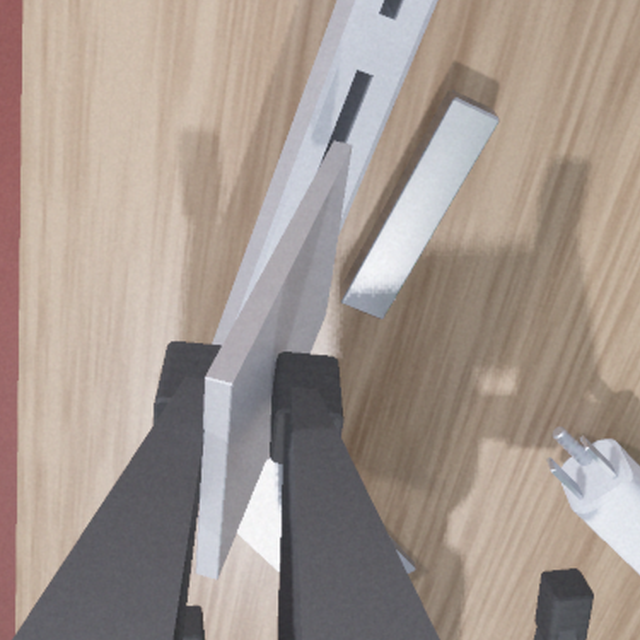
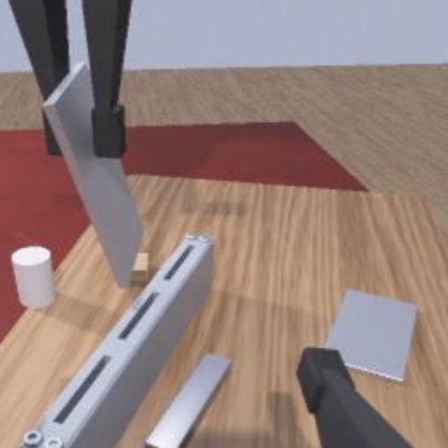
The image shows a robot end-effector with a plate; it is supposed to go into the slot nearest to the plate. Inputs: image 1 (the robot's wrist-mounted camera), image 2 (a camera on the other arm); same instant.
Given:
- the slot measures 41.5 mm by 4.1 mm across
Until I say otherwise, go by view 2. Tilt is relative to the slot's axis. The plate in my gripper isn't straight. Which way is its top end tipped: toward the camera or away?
Toward the camera.

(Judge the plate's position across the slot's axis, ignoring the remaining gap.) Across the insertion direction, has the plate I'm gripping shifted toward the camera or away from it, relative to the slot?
It has shifted toward the camera.

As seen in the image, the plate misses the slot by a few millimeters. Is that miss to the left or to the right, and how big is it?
To the left, 2 mm

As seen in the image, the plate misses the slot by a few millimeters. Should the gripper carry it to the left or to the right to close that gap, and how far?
To the right, 2 mm

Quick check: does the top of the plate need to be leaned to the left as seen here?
No.

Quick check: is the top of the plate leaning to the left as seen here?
Yes.

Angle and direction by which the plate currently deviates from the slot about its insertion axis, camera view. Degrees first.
13° counterclockwise
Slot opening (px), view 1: (332, 156)
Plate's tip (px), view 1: (330, 233)
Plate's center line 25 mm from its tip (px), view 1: (299, 299)
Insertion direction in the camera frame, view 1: [0.00, -0.53, 0.85]
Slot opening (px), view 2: (140, 314)
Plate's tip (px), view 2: (132, 258)
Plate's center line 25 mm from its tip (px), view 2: (113, 208)
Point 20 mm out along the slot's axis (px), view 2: (138, 277)
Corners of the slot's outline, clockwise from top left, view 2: (153, 291), (160, 292), (125, 340), (116, 338)
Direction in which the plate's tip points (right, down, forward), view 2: [0.26, 0.72, 0.64]
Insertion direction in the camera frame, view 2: [0.00, 0.81, 0.59]
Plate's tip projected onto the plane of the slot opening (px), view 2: (135, 320)
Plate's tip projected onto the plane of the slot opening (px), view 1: (324, 175)
